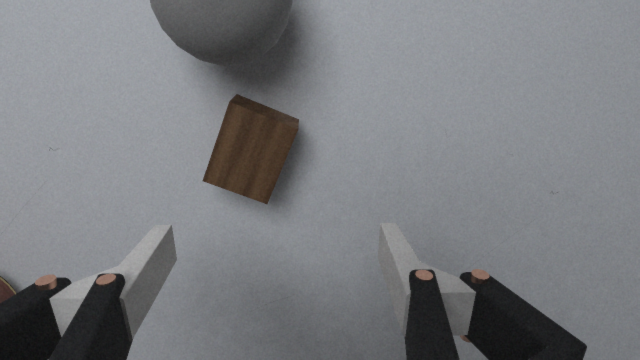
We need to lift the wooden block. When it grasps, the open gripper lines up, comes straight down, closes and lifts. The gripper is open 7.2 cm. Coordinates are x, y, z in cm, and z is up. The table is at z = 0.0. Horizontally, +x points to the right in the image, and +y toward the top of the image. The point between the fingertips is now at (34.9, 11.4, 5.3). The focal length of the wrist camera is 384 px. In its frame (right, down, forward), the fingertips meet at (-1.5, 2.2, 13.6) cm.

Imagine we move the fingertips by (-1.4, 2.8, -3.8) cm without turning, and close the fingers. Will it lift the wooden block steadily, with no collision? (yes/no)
yes
